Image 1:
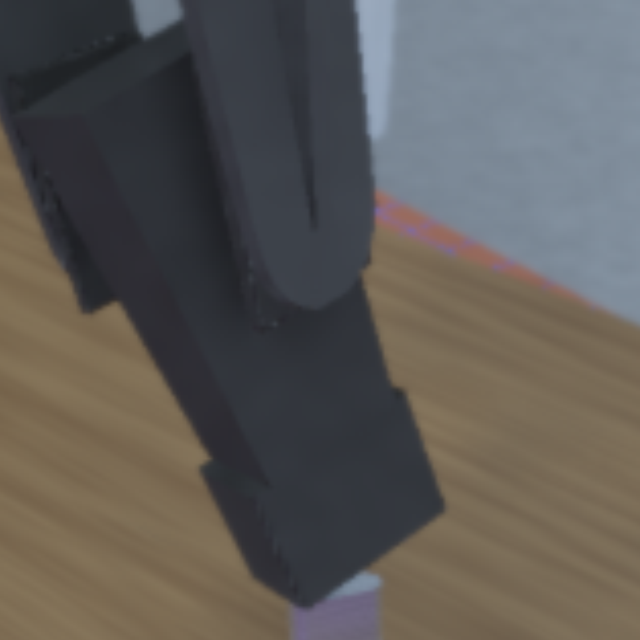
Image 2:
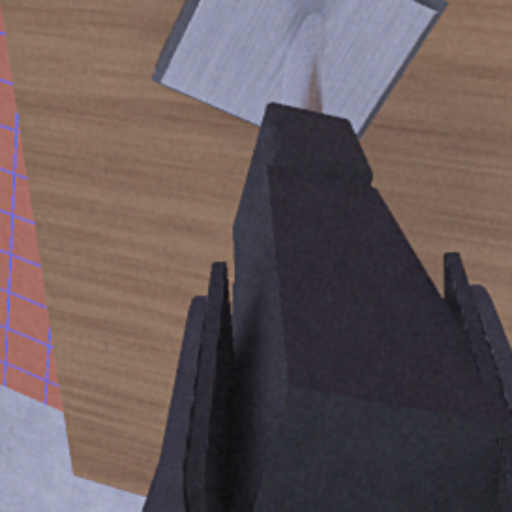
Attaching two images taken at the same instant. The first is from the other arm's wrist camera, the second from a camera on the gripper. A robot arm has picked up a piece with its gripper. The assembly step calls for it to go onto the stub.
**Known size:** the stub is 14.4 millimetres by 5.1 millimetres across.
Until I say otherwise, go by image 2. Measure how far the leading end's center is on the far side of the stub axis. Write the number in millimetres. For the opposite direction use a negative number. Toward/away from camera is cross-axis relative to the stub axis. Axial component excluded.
2.4
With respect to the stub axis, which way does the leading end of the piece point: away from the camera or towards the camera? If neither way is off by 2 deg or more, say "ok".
away
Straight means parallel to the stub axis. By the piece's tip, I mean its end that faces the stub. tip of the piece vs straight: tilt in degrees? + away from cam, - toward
+17°
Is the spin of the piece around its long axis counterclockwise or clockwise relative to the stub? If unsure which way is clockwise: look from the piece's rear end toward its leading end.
counterclockwise
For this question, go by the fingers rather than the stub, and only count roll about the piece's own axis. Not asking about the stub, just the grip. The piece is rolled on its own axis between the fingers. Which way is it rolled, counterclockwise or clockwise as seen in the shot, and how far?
Clockwise, 18°
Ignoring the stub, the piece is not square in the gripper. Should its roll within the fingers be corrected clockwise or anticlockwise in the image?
Anticlockwise
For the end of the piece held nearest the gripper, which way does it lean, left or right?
right
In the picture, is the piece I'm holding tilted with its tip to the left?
Yes
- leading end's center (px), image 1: [347, 544]
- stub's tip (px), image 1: [334, 589]
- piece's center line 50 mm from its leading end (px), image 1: [197, 191]
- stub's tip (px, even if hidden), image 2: [298, 140]
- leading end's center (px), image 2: [291, 175]
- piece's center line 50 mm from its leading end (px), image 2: [341, 404]
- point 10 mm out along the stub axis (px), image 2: [295, 181]
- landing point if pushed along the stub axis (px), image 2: [293, 150]
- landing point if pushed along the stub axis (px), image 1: [349, 584]
